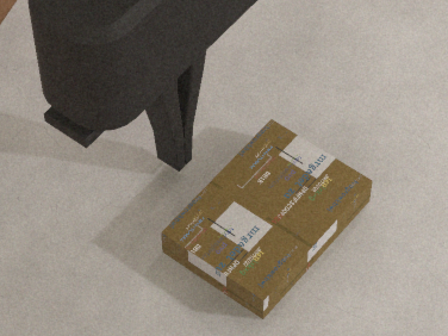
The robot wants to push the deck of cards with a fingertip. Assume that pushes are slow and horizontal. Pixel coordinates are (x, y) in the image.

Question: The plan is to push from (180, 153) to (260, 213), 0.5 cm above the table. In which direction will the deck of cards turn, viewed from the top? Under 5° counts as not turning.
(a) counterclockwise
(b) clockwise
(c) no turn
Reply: c
